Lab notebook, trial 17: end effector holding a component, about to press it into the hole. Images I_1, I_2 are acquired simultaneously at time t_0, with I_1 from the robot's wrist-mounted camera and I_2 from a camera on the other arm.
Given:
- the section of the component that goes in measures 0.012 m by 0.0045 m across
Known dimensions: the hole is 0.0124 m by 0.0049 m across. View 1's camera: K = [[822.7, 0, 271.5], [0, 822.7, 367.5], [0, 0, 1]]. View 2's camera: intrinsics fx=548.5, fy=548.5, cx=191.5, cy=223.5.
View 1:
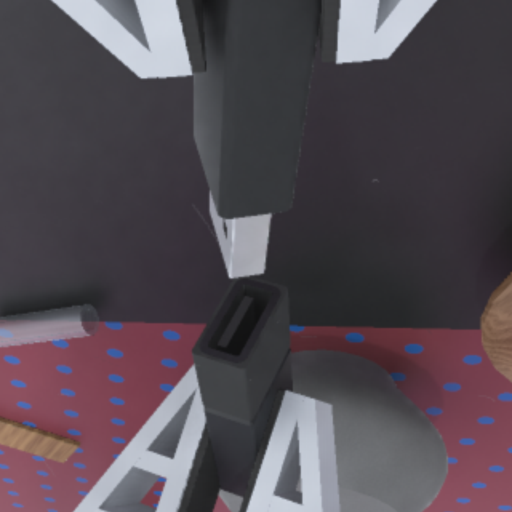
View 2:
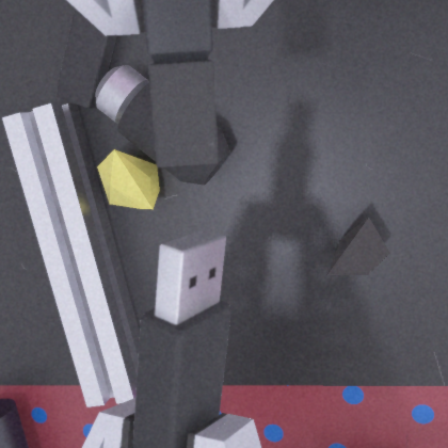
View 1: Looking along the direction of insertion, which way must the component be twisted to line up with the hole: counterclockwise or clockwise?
clockwise

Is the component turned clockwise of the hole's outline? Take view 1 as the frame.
No.

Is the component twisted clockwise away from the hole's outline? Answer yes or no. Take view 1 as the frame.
No

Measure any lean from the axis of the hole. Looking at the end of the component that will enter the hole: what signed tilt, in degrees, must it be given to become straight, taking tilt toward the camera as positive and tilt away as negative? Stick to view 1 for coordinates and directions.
4.3°

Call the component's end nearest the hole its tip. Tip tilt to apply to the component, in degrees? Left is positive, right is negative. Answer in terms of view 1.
-7.3°

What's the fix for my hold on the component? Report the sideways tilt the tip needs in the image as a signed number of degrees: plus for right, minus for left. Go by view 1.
7.3°

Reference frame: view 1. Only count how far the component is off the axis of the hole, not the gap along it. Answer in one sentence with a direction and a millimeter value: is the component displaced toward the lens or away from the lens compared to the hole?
It is displaced 1.6 mm away from the lens.

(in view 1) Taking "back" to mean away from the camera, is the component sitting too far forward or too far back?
too far back

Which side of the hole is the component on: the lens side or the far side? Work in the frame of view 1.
the far side
